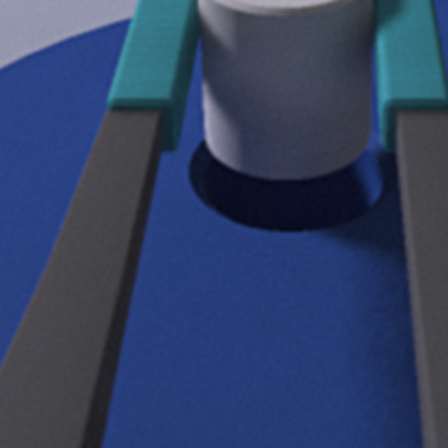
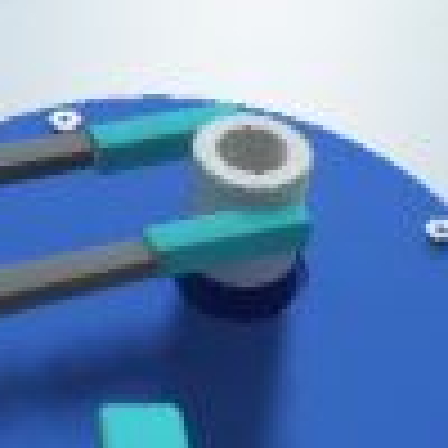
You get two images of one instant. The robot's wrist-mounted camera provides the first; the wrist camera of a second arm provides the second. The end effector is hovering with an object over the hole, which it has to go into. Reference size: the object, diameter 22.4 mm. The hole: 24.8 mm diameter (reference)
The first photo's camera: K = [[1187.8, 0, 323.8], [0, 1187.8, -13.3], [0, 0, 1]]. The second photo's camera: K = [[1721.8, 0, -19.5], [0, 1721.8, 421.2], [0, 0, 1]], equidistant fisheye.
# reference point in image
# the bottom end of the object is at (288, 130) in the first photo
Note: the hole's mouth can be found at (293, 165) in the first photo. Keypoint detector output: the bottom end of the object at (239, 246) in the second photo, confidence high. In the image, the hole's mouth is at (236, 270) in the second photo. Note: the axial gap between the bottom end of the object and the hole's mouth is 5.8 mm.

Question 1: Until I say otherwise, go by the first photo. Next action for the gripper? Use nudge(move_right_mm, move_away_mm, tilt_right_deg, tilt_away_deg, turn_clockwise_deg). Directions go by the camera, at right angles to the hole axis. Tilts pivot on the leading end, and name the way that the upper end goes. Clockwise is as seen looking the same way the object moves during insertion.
nudge(0.6, -0.2, 0, 0, 0)
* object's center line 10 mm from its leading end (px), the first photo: (287, 66)
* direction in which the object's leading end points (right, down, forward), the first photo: [0.00, 0.89, 0.46]
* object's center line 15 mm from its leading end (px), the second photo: (247, 188)
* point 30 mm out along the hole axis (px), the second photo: (253, 152)
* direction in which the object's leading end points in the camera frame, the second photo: [0.00, 0.66, 0.75]
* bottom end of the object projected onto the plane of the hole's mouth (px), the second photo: (236, 268)
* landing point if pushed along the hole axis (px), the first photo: (289, 165)
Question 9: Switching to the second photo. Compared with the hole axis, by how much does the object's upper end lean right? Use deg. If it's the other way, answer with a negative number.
0
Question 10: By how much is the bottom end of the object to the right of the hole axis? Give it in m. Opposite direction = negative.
-0.0002
